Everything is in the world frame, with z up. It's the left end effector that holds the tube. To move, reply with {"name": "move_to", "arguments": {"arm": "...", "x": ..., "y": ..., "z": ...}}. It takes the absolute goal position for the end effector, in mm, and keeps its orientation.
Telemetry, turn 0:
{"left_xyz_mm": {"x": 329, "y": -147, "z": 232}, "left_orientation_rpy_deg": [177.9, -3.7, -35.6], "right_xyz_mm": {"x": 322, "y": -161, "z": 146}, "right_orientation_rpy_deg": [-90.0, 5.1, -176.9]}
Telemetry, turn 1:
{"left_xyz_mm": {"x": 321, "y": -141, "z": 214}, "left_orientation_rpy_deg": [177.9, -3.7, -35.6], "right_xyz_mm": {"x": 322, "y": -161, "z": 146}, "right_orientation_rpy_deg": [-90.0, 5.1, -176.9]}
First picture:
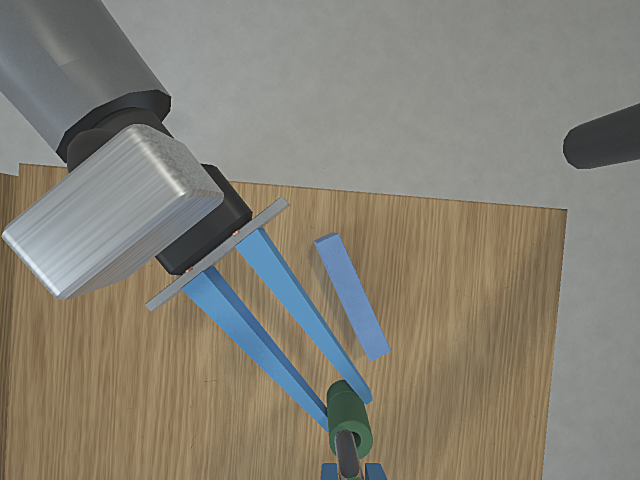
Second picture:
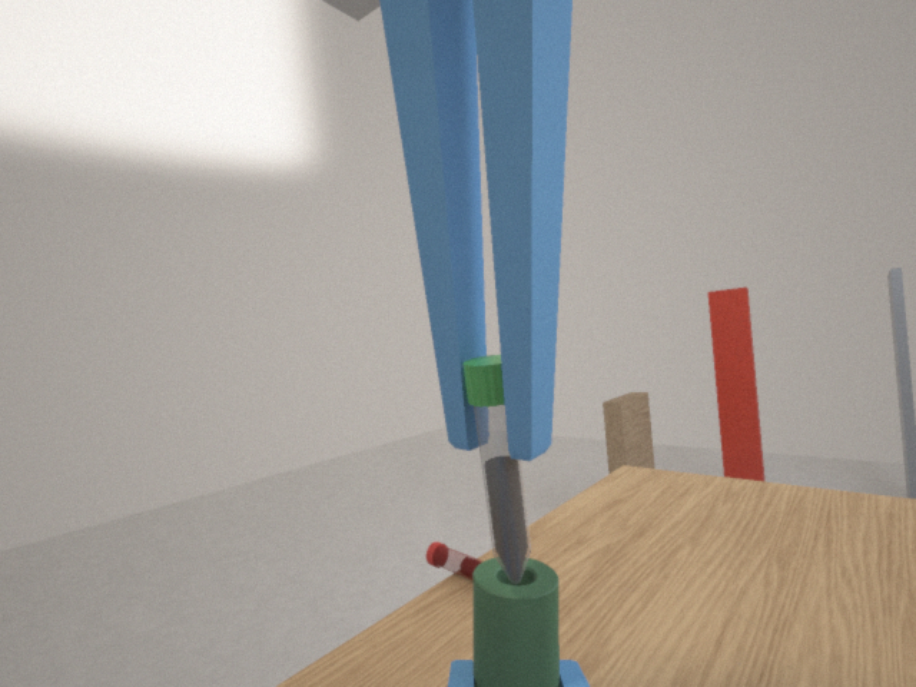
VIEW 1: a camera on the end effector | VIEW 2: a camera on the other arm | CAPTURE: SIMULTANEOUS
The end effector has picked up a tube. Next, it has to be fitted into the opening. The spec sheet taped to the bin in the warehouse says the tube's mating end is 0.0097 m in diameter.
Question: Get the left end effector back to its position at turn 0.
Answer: {"name": "move_to", "arguments": {"arm": "left", "x": 329, "y": -147, "z": 232}}

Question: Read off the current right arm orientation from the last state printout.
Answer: [-90.0, 5.1, -176.9]

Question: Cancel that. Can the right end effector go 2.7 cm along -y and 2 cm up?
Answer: {"name": "move_to", "arguments": {"arm": "right", "x": 322, "y": -188, "z": 166}}
